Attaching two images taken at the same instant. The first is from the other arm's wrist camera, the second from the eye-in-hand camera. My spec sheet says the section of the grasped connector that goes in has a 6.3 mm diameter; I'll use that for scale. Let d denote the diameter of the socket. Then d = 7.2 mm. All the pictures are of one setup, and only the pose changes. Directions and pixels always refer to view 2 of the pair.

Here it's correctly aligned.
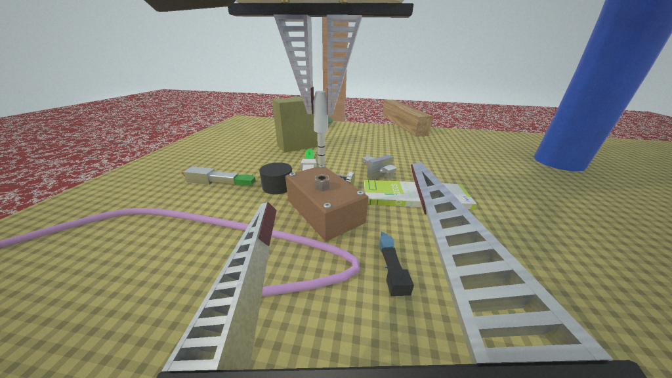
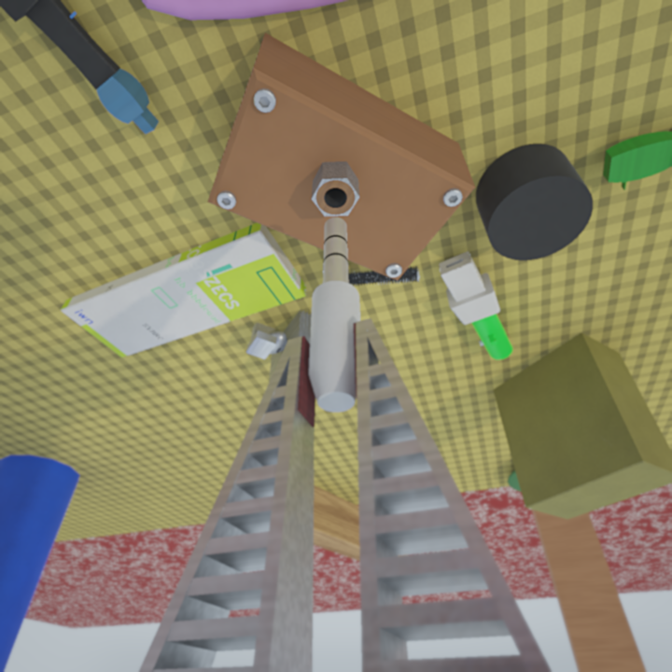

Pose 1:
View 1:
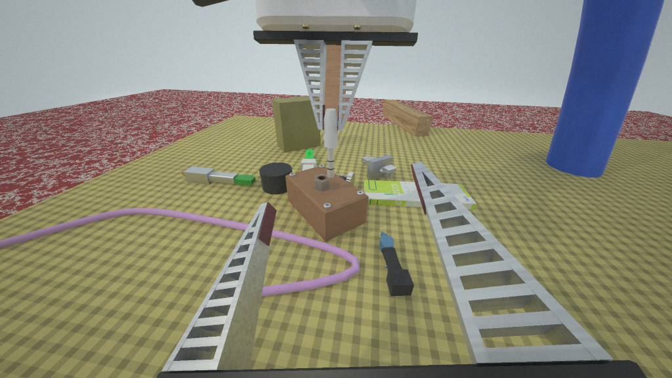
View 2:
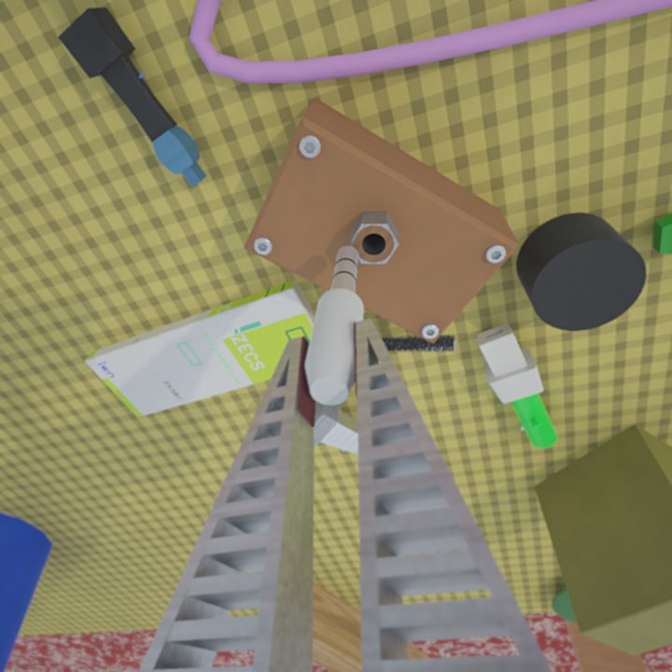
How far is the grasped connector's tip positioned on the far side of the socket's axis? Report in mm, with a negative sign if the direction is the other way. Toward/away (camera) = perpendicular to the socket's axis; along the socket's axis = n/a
3.2
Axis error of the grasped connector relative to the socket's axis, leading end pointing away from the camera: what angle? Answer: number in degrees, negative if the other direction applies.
0
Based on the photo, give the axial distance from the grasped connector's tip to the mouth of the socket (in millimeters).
1.3 mm

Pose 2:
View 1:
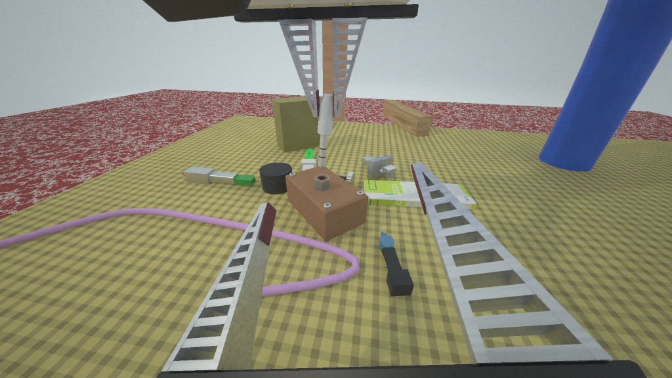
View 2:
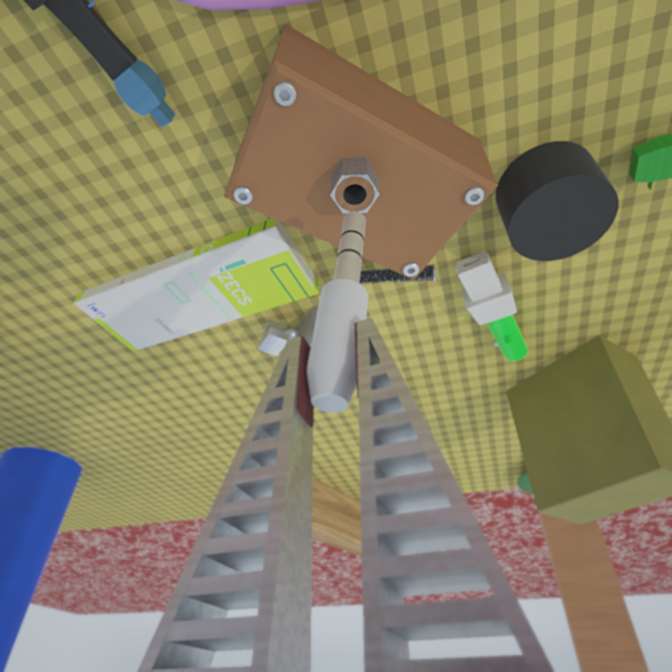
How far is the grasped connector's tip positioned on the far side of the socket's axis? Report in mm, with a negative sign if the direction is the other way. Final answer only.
0.0
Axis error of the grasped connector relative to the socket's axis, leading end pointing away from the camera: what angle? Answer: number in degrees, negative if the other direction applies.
-2
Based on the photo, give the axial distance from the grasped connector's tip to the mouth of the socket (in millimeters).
12.2 mm

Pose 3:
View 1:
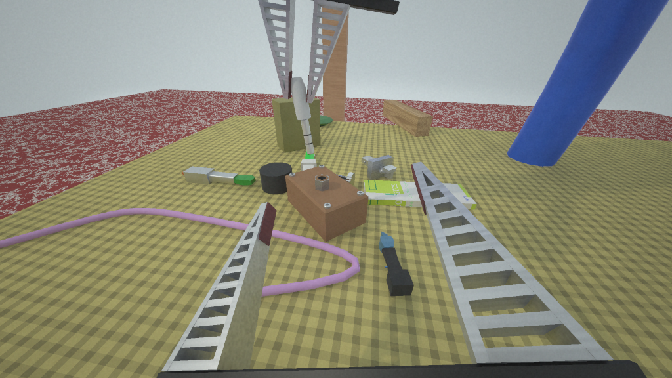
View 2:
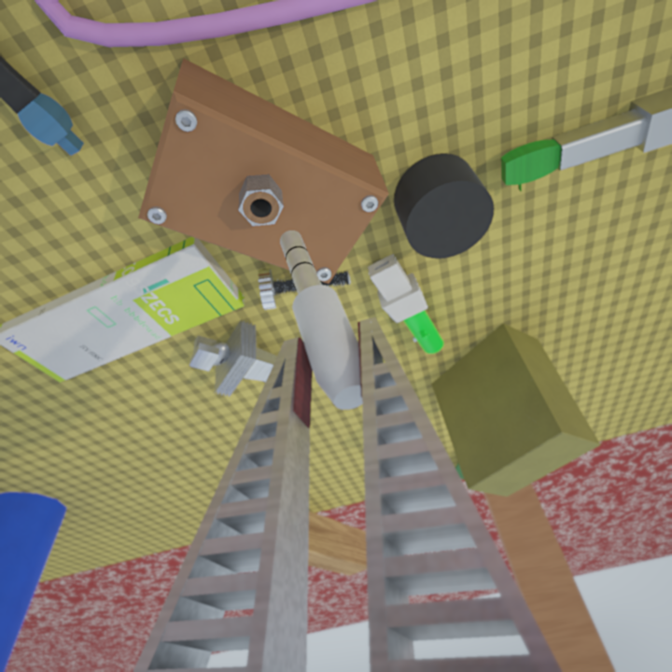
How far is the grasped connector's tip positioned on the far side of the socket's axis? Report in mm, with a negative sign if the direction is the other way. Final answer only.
-4.0
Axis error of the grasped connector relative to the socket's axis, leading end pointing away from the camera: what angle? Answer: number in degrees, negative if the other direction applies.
2
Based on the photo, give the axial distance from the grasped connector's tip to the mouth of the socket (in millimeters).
23.6 mm
